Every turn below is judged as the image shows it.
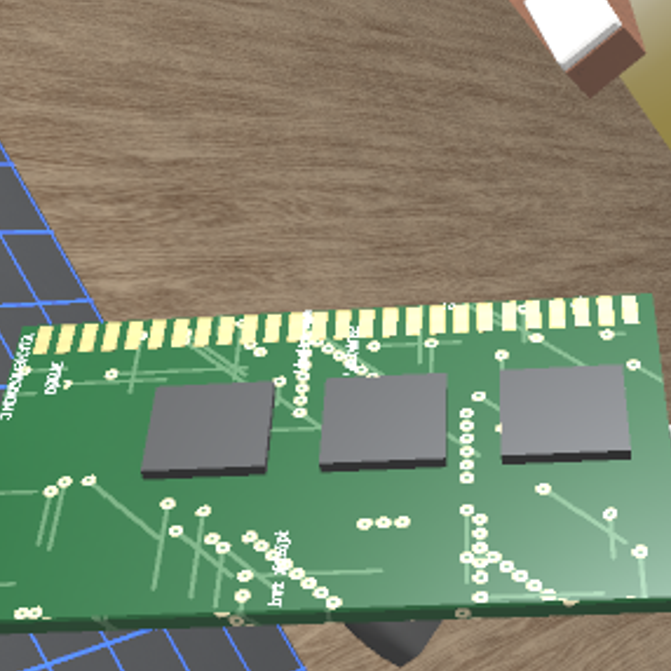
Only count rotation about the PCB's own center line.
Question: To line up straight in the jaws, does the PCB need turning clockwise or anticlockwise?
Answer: Clockwise

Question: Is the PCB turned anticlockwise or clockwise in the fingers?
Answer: Anticlockwise
